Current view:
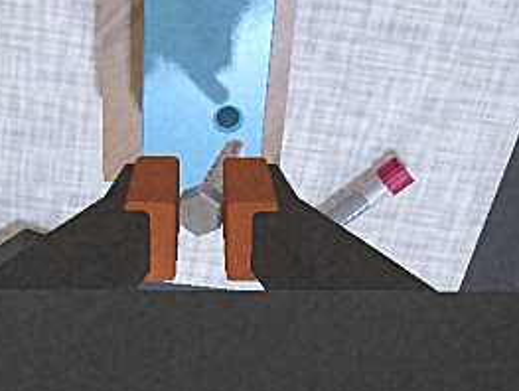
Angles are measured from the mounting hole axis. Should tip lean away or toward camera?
toward

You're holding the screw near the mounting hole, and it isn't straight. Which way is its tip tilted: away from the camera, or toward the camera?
away

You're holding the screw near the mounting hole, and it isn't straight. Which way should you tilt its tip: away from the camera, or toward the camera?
toward

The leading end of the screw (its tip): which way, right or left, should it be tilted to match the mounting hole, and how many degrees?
Left, 14°

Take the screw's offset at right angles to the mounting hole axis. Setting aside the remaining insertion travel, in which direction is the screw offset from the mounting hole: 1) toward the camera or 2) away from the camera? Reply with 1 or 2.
1

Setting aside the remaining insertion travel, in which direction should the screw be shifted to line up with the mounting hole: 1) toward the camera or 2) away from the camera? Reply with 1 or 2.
2

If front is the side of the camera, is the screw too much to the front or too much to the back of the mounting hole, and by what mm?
Too much to the front, 1 mm.
